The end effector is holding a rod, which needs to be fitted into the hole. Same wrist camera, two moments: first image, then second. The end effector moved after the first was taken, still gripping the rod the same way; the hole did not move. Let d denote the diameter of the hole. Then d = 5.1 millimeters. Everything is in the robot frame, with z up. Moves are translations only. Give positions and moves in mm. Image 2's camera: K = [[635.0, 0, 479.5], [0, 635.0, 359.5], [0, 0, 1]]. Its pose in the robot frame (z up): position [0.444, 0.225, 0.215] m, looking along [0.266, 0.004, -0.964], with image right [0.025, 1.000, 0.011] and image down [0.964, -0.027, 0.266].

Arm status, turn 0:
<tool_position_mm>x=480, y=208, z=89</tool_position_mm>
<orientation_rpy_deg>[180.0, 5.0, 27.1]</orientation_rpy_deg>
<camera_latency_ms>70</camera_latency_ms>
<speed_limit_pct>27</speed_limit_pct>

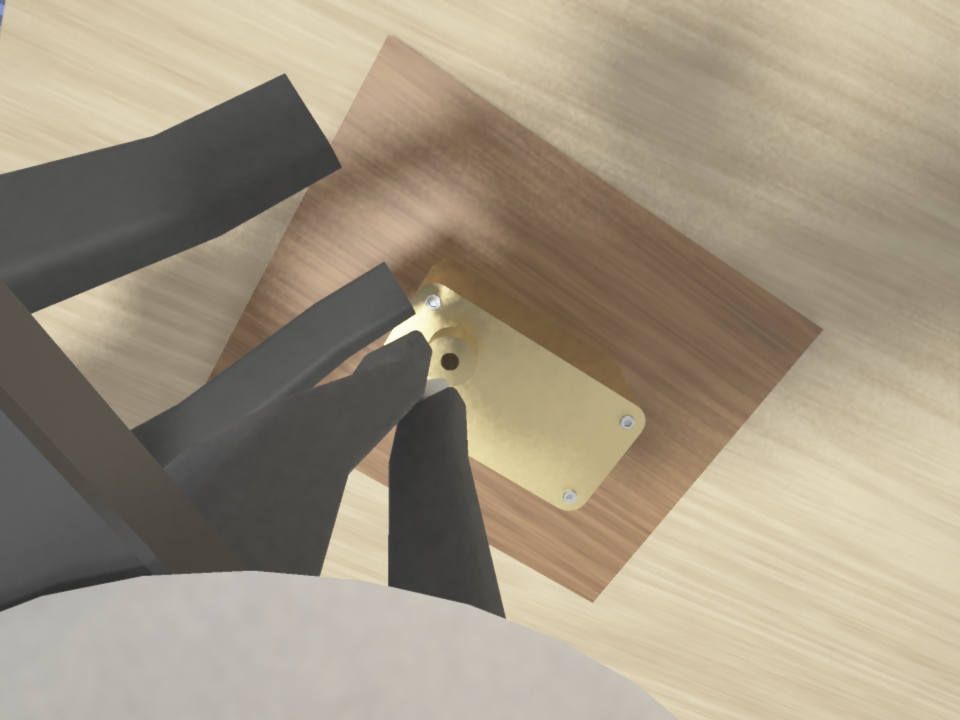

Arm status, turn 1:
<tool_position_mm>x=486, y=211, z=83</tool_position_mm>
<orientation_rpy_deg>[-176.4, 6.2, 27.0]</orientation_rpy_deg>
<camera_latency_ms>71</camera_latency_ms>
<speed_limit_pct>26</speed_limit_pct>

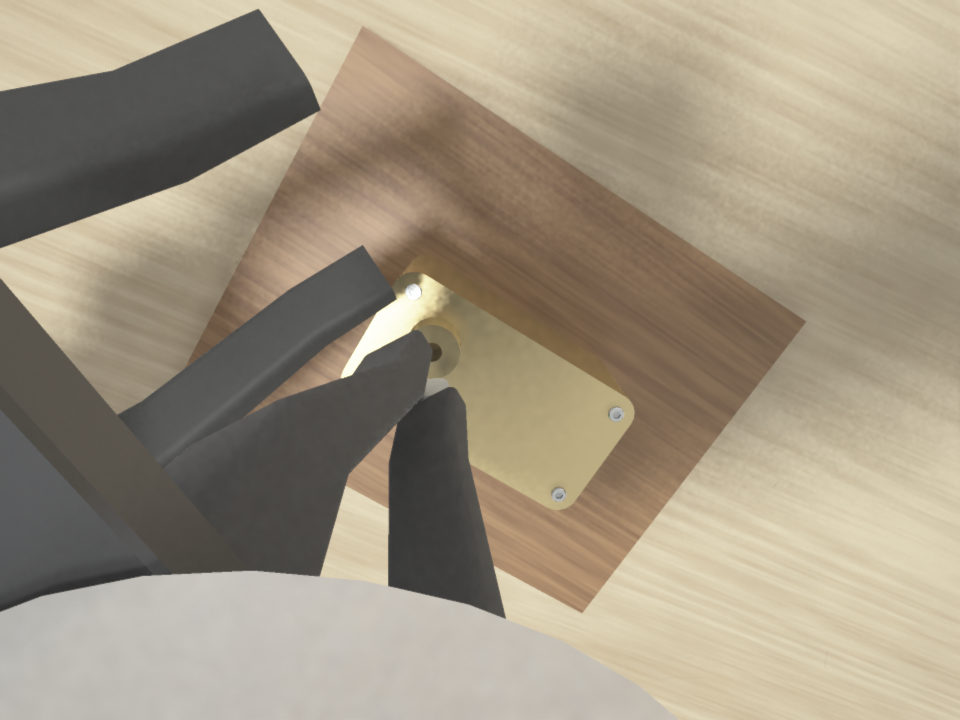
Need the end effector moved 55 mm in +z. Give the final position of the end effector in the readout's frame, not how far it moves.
x=486, y=211, z=138
